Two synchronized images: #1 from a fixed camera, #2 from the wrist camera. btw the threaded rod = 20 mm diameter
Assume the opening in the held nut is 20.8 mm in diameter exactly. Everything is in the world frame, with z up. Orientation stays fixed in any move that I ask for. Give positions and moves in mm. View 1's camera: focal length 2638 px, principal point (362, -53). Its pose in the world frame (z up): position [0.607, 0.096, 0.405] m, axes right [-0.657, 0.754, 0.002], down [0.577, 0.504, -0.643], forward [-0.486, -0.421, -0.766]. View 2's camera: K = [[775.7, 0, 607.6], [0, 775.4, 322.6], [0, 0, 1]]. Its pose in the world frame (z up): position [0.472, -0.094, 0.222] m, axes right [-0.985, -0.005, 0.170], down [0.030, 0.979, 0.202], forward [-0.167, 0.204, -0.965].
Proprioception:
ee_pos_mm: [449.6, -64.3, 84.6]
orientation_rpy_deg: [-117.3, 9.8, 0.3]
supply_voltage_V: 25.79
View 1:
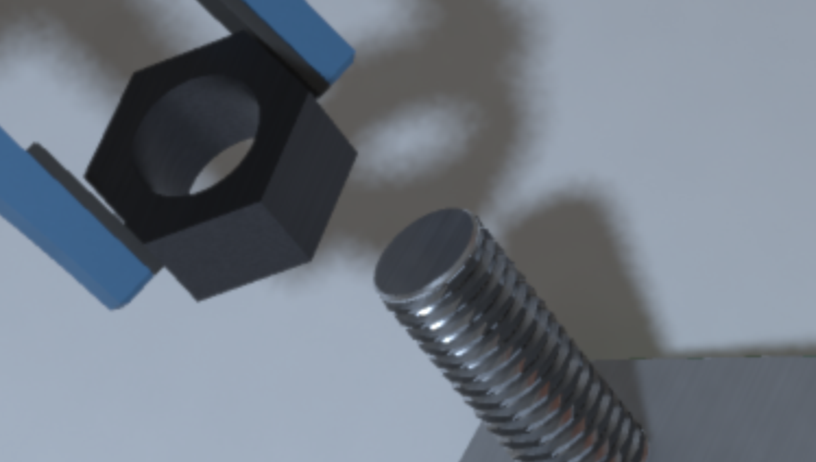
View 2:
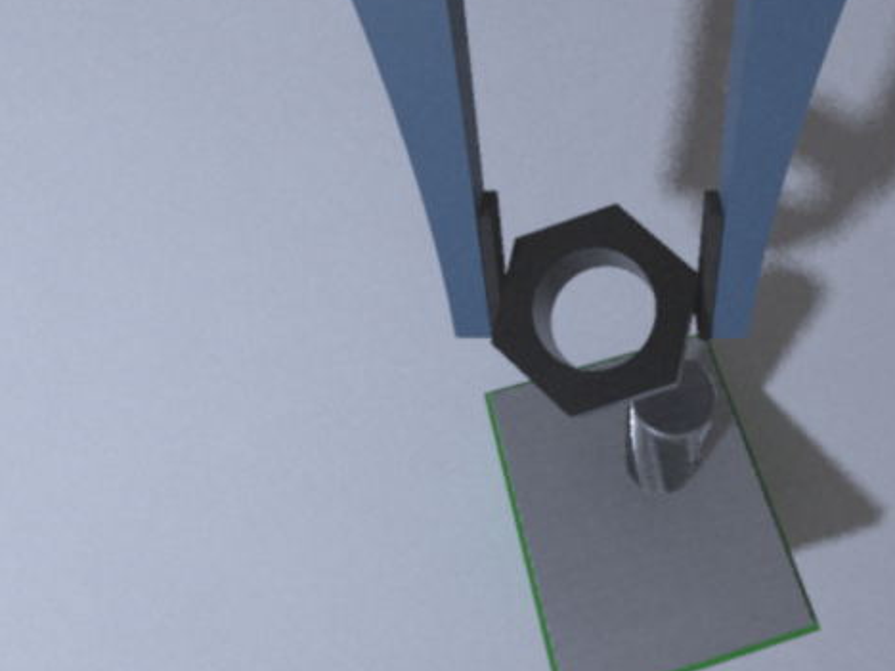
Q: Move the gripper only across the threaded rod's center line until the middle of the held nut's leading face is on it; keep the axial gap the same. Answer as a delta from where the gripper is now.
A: [-13.6, 4.0, 5.6]
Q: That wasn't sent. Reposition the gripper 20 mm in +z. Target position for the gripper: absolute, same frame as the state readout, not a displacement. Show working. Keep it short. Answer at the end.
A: Now at [449.6, -64.3, 84.6]
Move by [0.0, 0.0, 20.0]
x: 449.6 + 0.0 = 449.6
y: -64.3 + 0.0 = -64.3
z: 84.6 + 20.0 = 104.6
So: [449.6, -64.3, 104.6]
